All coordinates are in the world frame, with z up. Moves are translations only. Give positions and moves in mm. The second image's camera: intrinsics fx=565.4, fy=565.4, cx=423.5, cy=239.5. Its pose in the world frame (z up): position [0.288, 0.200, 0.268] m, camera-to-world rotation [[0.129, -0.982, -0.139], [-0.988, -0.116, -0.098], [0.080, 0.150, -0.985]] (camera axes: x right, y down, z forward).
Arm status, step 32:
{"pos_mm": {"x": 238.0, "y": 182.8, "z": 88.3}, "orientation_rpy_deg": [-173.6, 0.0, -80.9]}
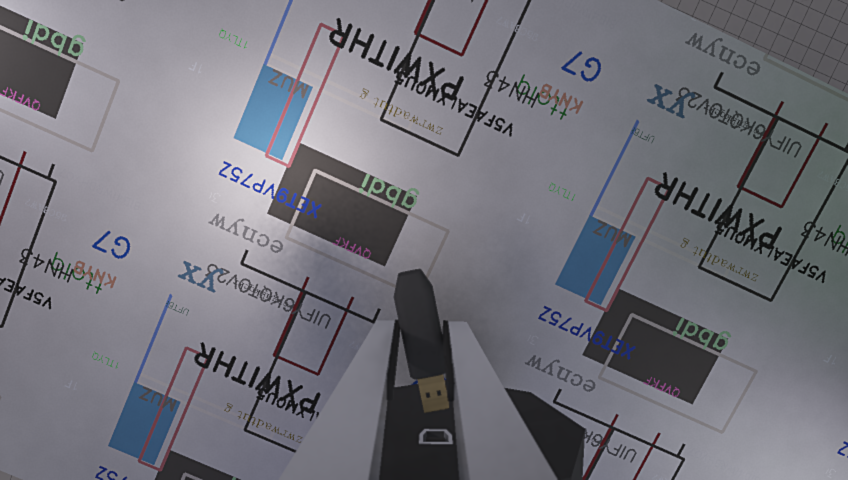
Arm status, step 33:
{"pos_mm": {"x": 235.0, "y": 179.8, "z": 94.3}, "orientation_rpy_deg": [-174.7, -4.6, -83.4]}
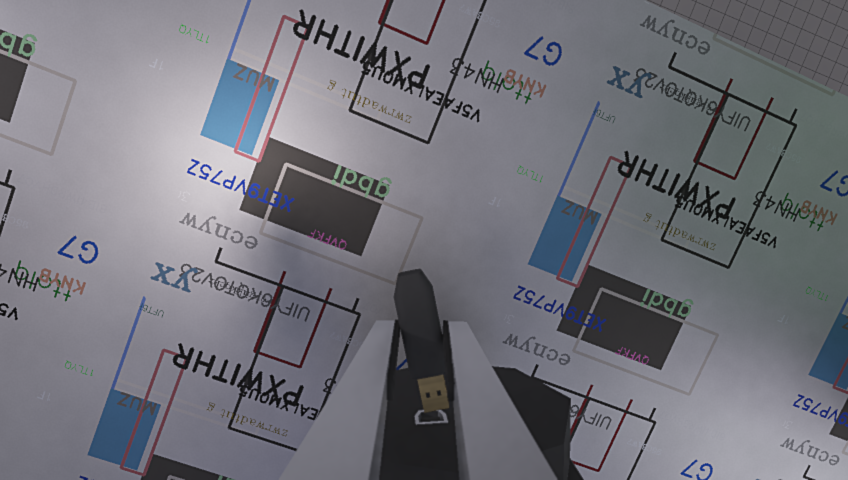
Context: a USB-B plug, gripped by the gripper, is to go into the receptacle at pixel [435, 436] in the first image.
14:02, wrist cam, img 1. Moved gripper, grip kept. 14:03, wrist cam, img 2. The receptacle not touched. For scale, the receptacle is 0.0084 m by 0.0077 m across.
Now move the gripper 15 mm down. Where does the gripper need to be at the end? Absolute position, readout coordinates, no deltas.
{"x": 235.0, "y": 179.8, "z": 79.3}
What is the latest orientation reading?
[-174.7, -4.6, -83.4]
